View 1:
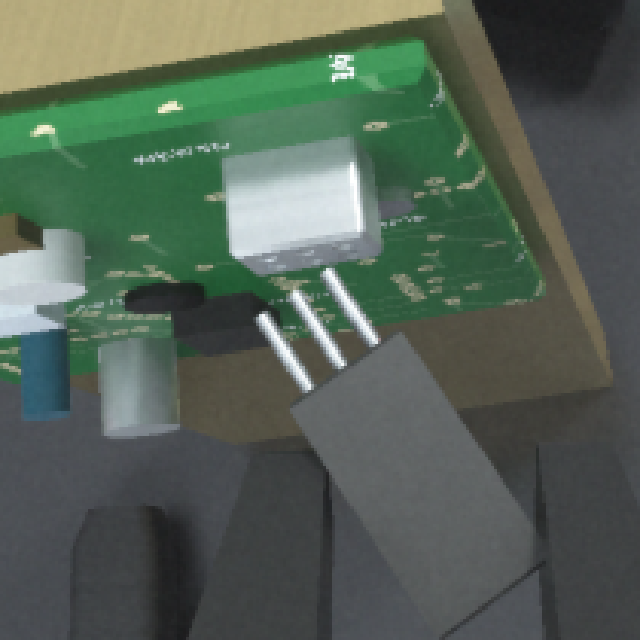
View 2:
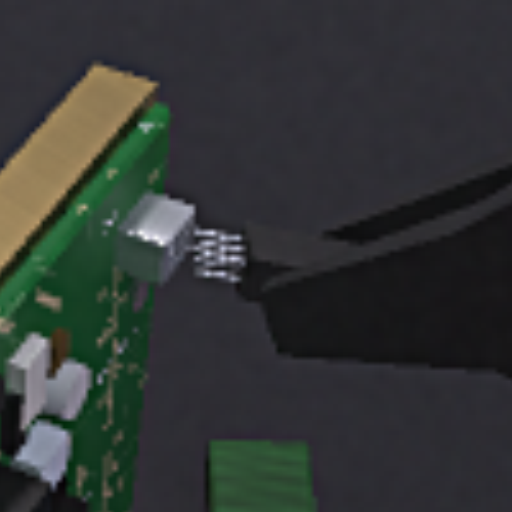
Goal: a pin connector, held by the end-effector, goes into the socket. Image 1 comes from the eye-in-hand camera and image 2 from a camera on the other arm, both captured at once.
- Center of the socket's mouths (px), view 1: (308, 257)
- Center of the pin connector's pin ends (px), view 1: (294, 295)
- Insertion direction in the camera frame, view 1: [-0.13, -0.92, 0.37]
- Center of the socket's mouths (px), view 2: (179, 246)
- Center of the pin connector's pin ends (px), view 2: (196, 251)
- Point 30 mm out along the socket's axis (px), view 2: (402, 322)
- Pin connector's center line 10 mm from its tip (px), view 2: (272, 266)
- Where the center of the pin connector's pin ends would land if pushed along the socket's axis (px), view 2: (177, 245)
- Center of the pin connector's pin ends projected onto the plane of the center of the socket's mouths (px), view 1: (291, 256)

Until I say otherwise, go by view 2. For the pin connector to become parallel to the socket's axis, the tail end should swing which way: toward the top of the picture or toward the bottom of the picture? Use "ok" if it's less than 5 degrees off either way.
Down

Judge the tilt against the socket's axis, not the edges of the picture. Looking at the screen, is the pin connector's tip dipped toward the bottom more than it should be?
Yes

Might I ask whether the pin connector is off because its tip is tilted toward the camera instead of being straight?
Yes

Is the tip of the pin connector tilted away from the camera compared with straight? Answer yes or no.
no

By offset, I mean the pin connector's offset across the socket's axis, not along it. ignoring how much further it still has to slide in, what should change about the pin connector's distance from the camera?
make it farther

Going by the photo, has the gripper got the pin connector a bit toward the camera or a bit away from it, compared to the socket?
A bit toward the camera, 1.3 mm.

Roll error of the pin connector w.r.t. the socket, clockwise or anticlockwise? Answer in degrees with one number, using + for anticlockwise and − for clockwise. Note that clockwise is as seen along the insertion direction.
-9.5
